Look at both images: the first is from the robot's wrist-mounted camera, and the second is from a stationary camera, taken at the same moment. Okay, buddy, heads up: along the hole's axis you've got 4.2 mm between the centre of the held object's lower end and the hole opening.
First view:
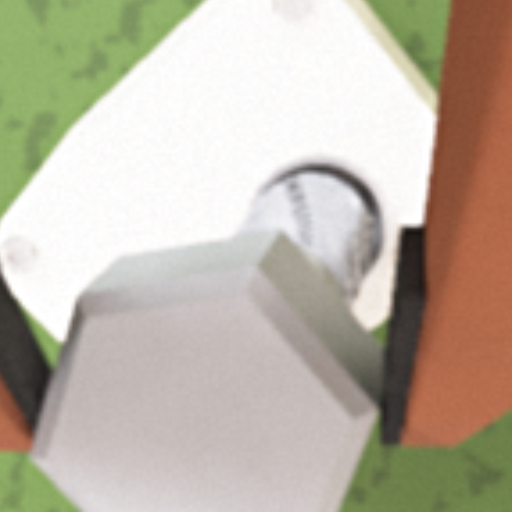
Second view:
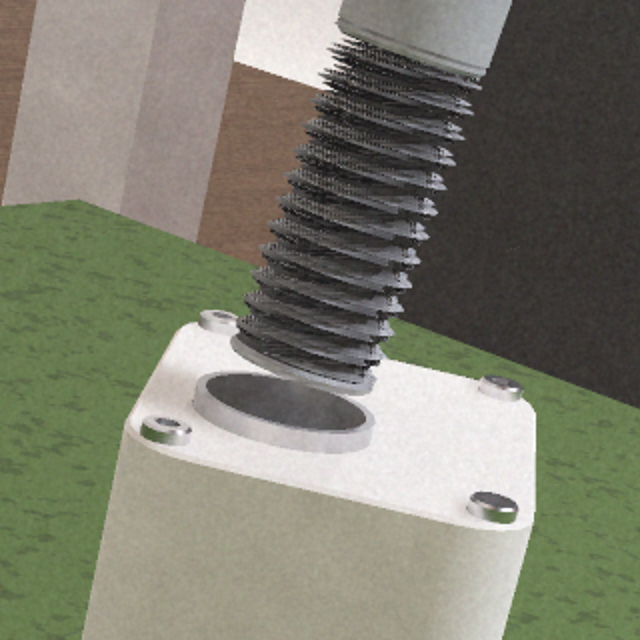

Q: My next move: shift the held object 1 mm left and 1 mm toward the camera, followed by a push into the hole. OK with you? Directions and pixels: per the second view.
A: Not yet. Swing the held object's back end 6.3° left and 4.6° toward the camera, pivoting on its leading end. Then make that move, and guide it straight in.
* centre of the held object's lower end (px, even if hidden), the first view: (311, 238)
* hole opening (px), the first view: (318, 231)
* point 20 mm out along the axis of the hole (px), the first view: (319, 266)
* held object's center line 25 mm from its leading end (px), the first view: (288, 278)
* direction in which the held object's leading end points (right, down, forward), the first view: [0.13, -0.46, 0.88]
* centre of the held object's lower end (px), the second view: (299, 369)
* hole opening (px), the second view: (286, 401)
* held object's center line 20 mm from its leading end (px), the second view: (352, 218)
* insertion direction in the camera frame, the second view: [-0.20, 0.89, 0.40]
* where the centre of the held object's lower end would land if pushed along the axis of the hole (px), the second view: (292, 401)
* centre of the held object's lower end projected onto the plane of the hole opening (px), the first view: (311, 231)
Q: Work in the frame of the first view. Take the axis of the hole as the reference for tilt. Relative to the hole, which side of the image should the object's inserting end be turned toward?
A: Left
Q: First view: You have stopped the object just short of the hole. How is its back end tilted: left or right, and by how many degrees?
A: Left, 7.6°
